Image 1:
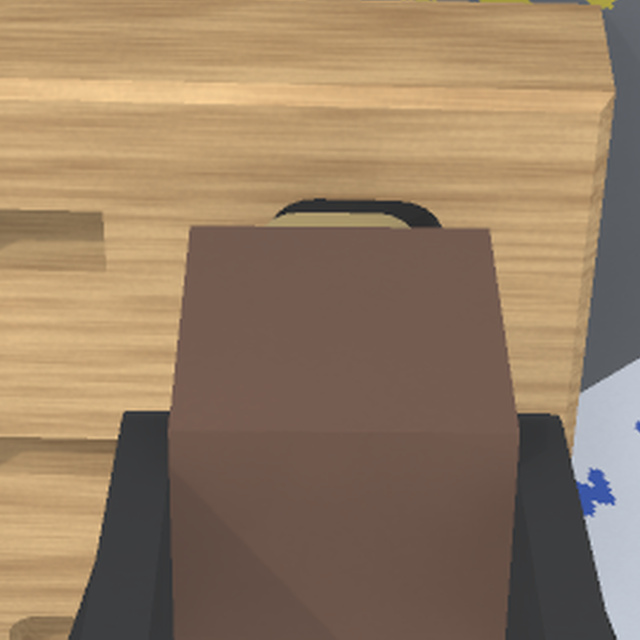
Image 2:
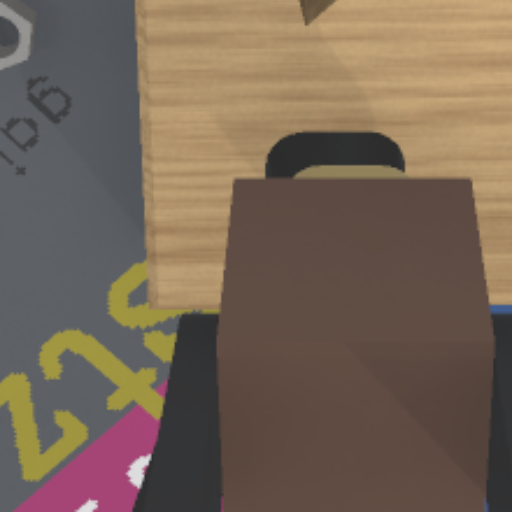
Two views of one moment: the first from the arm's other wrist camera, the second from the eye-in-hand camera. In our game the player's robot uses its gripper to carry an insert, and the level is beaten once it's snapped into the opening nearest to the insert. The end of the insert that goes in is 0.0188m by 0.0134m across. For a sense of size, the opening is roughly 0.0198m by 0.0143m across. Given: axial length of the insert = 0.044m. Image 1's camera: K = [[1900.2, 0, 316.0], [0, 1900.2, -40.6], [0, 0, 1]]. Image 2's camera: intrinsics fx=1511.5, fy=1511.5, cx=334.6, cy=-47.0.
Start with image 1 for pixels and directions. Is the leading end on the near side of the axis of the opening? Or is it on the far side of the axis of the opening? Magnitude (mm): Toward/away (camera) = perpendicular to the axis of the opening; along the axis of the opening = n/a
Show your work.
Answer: Image 1: leading end at (336, 261), opening at (355, 248)
Image 2: leading end at (351, 204), opening at (335, 178)
Let g be the gap along the axis, d the offset away from image 1's camera, and s the offset to the right in image 1
s ≈ -2.1 mm
In image 1 it looks 1.5 mm out along the axis: 0.67 g + 0.74 d + 0.01 s = 1.5
In image 2 it looks 3.7 mm out along the axis: 0.44 g - 0.9 d - 0.04 s = 3.7
Solving: g = 4.4 mm, d = -1.9 mm
Final answer: Near side, 1.9 mm
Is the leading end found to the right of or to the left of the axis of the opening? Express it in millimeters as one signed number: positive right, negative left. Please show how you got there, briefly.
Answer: Leading end at (336, 261), opening at (355, 248)
Gap along the axis ≈ 4.3 mm
Pushed straight in, it lands at (337, 235)
Its miss has a component of 18.6 px left
Scale that way ≈ 8.91 px/mm
Offset = 18.6 / 8.91 = 2.1 mm
Final answer: -2.1
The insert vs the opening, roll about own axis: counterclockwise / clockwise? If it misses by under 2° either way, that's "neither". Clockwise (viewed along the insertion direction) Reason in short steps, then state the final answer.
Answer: Across its leading end, its midline runs from (255, 261) to (417, 262)
Matched to the opening, that would run from (255, 261) to (417, 262)
So it's rolled about 0°
Final answer: neither
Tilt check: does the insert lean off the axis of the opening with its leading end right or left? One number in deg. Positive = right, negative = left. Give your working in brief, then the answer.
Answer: Leading end at (336, 261)
30 mm back along its center line: (339, 441)
If it were straight, that would be at (331, 472)
The difference has a component of 7.8 px right
At about 10.38 px/mm, that's 7.8 / 10.38 = 0.8 mm
Its back end leans asin(0.8 / 30) = 2° that way, so its leading end points left
Final answer: -2
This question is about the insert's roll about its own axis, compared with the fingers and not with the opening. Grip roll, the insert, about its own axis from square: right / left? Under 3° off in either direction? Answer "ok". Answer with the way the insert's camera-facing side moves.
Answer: ok
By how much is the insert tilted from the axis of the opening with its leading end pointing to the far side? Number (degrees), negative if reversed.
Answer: 8
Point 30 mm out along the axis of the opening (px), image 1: (353, 452)
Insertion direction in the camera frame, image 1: [0.03, -0.55, 0.84]
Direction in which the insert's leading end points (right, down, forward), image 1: [0.00, -0.43, 0.90]
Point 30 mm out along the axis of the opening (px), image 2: (341, 287)
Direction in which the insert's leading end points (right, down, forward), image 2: [0.00, -0.43, 0.90]
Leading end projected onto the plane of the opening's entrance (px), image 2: (350, 190)
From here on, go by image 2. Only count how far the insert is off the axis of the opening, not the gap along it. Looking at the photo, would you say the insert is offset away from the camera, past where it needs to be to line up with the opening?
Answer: Yes
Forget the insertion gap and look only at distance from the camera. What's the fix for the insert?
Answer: Move it toward the camera.
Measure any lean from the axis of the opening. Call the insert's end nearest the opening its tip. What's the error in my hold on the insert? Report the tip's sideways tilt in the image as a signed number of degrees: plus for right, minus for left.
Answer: 2°
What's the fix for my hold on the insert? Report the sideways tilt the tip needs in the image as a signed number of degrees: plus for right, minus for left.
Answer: -2°
